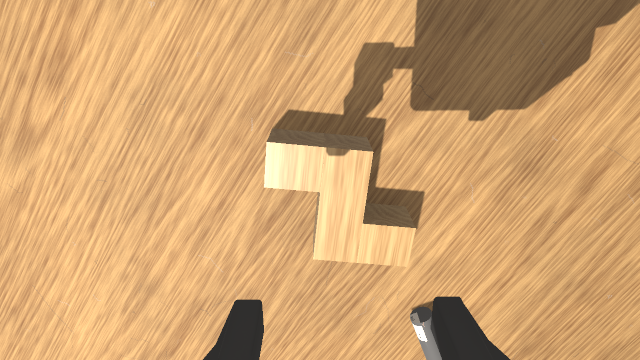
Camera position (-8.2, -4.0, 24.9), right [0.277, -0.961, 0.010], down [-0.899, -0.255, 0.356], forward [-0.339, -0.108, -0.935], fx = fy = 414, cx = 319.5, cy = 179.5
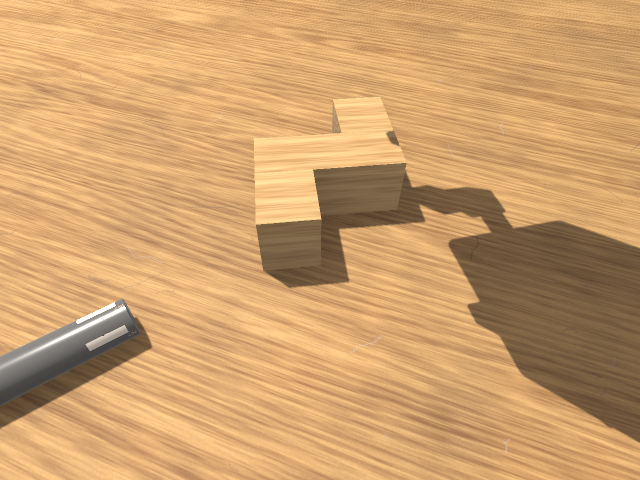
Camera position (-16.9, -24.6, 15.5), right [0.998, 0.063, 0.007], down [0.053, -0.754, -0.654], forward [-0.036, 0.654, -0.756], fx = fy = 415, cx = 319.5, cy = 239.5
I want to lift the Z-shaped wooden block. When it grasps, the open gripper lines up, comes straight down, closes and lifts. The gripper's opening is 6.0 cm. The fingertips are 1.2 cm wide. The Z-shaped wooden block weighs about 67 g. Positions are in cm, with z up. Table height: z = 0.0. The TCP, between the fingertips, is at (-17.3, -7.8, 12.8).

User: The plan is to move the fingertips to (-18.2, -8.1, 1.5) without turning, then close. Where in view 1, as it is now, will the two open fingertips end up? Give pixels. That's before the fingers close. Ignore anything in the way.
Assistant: (286, 207) and (382, 206)

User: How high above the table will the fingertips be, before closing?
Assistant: 1.5 cm

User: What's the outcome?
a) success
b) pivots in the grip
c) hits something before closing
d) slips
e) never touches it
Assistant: c

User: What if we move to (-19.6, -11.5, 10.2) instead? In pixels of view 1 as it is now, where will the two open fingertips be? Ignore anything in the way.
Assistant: (340, 335) and (475, 333)

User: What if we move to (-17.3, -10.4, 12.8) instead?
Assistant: (334, 332) and (499, 329)

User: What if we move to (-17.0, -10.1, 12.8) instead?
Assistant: (329, 324) and (495, 321)

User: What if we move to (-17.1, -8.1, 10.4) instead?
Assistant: (277, 275) and (423, 273)
